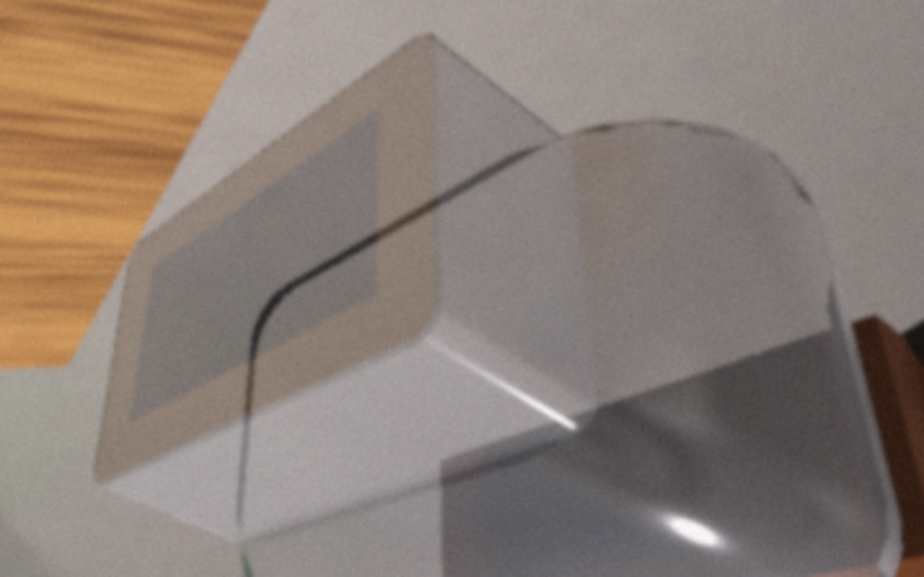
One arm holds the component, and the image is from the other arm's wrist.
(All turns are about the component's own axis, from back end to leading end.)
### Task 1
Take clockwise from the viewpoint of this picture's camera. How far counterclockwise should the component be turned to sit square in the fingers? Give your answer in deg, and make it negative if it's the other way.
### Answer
19
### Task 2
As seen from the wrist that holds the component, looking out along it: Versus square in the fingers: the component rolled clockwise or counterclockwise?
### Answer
counterclockwise
